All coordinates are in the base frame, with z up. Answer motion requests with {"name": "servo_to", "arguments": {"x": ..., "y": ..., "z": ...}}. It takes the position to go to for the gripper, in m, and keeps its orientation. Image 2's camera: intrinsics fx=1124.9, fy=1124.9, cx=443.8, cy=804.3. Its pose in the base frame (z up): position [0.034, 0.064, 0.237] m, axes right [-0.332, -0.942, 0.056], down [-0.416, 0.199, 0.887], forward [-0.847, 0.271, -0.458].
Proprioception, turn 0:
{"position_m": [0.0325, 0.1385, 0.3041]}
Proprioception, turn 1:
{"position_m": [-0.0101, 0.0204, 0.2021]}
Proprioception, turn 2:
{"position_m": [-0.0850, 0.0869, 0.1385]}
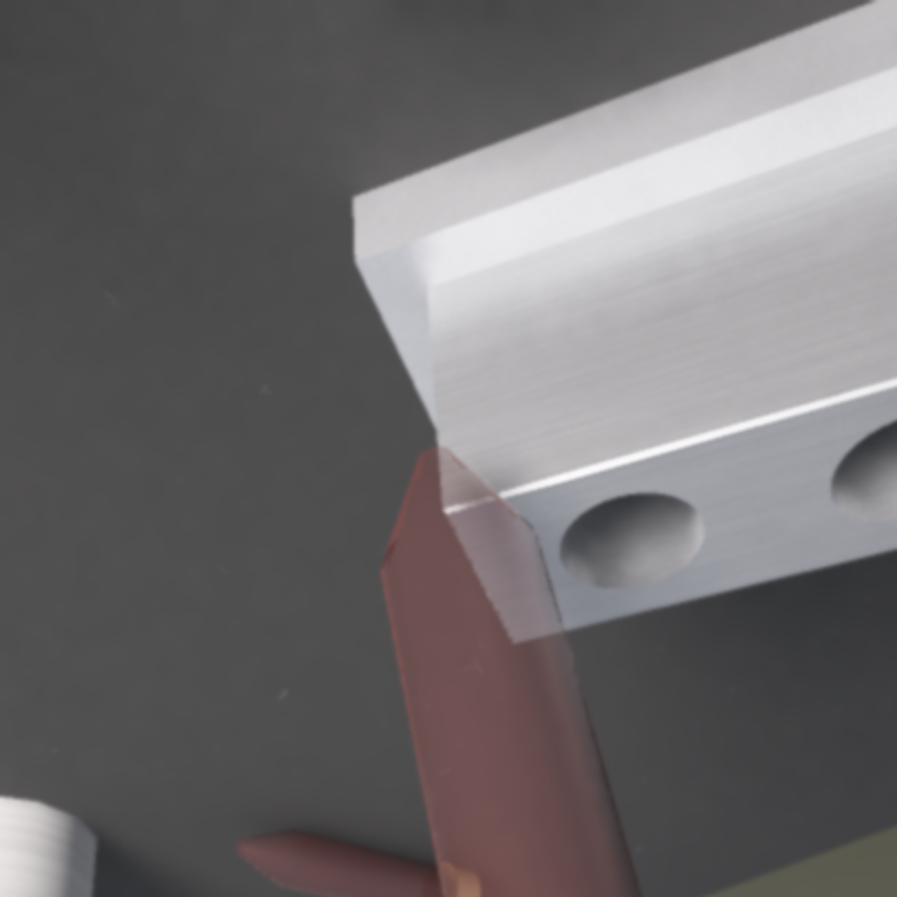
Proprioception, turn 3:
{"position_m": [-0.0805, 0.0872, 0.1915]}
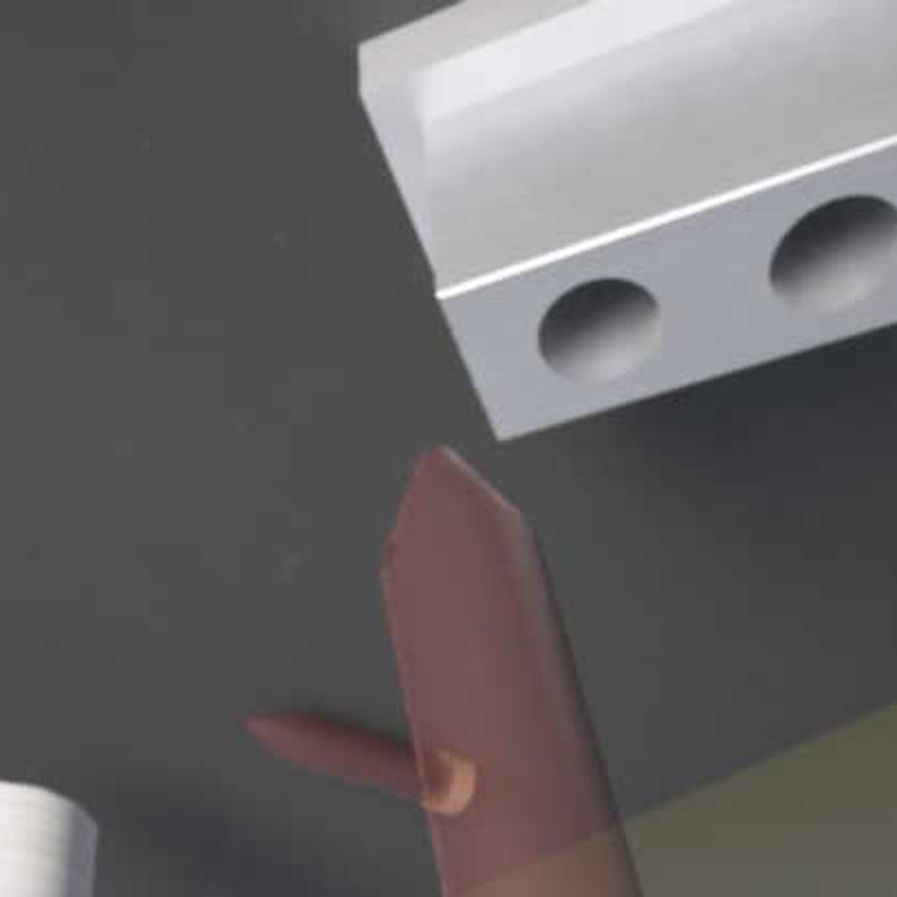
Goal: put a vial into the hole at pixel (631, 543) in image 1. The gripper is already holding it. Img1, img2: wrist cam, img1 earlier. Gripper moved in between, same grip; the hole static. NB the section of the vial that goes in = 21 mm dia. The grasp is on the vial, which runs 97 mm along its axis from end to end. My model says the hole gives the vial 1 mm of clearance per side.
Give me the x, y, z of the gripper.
[-0.0805, 0.0872, 0.1915]
